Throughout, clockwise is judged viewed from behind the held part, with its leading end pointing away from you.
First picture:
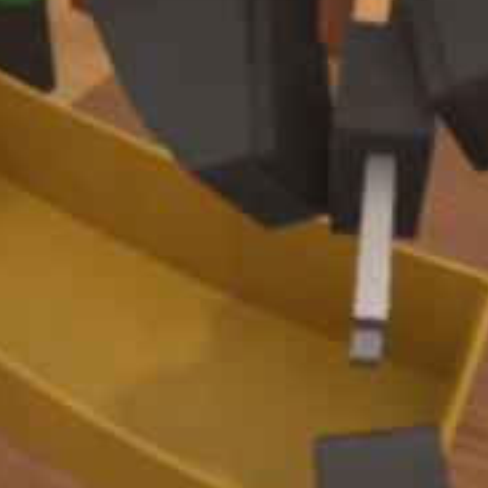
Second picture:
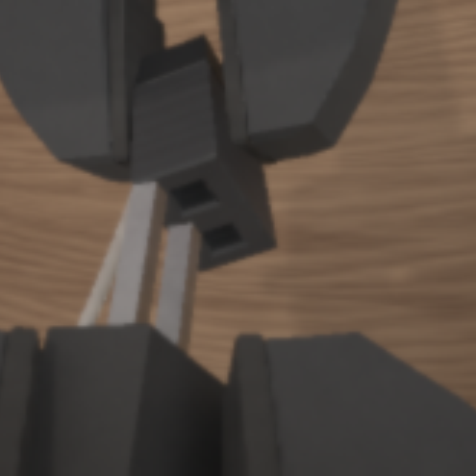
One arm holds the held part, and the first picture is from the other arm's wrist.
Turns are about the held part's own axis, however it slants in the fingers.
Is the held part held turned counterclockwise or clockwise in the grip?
Counterclockwise
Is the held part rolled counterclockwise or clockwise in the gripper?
Counterclockwise
